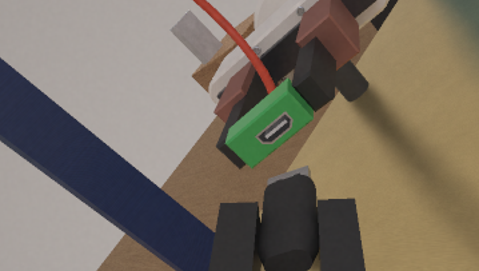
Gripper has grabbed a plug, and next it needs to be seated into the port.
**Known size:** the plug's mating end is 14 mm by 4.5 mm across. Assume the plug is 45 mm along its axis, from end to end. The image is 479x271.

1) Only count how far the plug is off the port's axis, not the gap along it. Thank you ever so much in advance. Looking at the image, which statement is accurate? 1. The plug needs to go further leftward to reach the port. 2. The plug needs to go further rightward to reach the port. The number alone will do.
1

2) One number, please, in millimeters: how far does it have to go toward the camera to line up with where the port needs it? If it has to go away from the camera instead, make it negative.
-2.0 mm

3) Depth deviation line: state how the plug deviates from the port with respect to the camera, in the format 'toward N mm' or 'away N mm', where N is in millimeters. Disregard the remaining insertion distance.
toward 2.0 mm

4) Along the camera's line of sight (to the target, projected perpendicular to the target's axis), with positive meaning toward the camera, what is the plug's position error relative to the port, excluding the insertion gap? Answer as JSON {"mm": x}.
{"mm": 2.0}

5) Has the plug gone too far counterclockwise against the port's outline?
No

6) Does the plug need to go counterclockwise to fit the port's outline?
Yes
